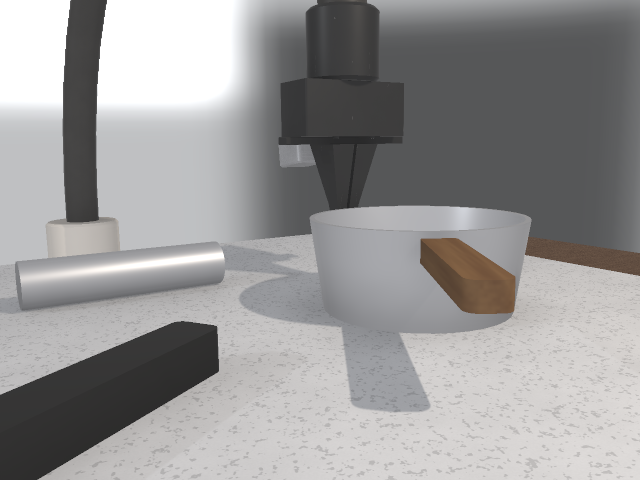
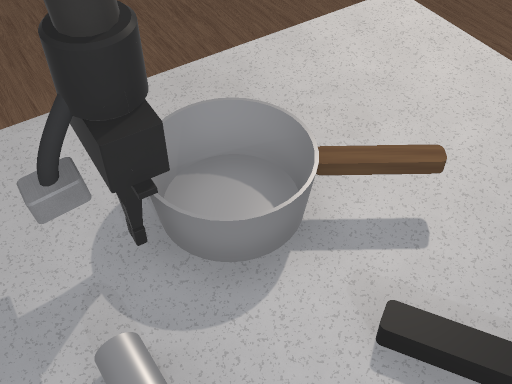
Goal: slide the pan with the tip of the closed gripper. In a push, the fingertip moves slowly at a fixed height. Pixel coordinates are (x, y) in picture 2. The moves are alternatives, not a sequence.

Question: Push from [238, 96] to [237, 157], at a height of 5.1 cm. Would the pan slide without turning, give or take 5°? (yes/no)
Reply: yes

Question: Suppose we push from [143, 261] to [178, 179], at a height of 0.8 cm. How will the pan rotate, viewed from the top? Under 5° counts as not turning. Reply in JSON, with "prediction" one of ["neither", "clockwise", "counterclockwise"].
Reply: {"prediction": "clockwise"}
